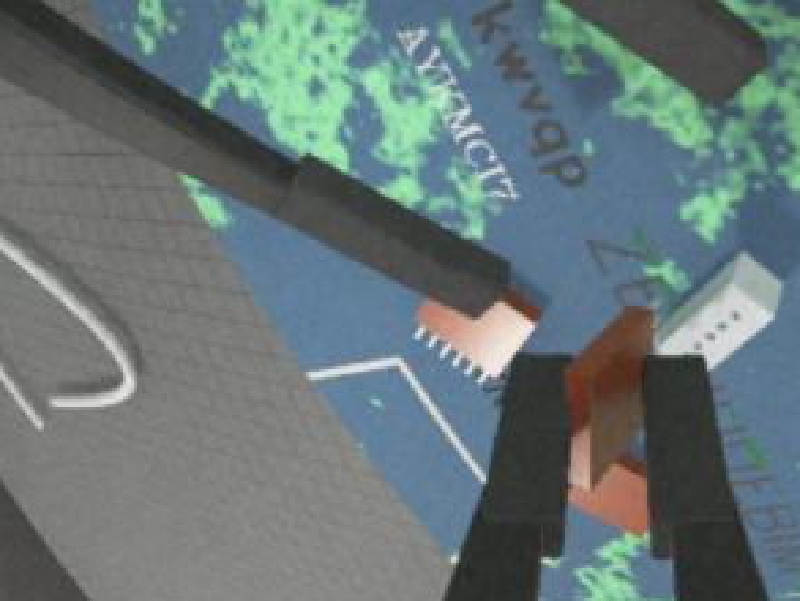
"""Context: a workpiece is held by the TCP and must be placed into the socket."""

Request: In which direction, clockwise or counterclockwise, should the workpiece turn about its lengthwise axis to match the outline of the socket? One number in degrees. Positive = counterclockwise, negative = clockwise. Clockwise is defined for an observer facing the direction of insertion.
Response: -37

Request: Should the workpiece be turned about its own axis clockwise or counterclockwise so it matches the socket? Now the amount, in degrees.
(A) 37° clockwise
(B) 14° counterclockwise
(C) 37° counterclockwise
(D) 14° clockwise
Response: A

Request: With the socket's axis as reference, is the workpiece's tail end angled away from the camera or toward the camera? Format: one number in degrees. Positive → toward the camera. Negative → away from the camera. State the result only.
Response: 4

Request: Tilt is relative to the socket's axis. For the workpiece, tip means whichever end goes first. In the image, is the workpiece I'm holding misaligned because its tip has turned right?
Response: Yes

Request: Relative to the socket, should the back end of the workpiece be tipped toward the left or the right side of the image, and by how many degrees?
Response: Toward the right side, 10 degrees

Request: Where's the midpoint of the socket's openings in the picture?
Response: (704,342)

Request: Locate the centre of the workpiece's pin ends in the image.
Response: (656,343)

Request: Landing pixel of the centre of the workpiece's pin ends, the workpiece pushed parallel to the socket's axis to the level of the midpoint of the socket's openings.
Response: (666,320)

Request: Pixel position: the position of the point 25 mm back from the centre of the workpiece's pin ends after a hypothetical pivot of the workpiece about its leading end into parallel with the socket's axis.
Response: (610,442)

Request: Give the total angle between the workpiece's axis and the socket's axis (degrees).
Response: 11°
